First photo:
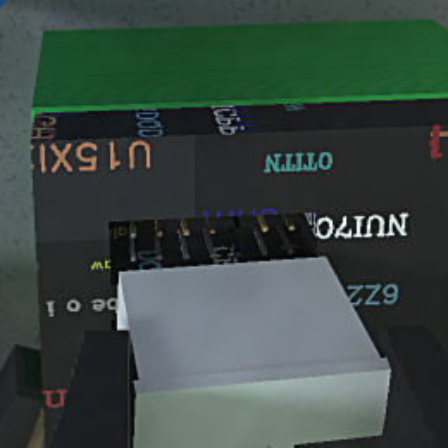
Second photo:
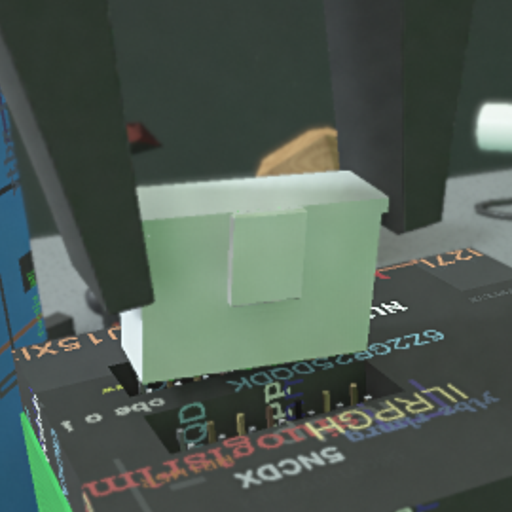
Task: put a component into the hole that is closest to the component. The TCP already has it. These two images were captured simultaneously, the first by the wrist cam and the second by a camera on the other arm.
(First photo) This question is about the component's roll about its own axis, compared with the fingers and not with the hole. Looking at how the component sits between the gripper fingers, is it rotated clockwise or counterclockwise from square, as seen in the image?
Clockwise
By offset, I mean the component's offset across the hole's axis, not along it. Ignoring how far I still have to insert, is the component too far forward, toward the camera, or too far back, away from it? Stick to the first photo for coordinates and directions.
It's too far back.
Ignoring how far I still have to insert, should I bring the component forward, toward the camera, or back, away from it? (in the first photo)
I should bring it forward.
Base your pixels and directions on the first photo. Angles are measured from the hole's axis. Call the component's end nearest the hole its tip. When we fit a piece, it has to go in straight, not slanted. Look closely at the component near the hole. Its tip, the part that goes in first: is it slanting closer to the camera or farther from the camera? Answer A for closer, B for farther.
A
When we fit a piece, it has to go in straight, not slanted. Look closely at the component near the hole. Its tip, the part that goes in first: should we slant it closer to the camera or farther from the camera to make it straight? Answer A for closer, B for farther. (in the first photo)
B
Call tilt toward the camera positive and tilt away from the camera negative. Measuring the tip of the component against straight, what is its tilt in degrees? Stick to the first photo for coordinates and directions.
+7°
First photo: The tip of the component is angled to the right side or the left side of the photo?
It is angled to the left side.
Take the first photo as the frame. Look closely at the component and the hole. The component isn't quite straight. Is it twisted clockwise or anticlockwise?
clockwise
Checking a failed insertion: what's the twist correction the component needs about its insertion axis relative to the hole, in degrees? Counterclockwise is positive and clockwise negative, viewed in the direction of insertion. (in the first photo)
2°
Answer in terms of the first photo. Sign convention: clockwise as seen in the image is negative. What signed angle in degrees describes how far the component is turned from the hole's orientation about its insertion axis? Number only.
-2
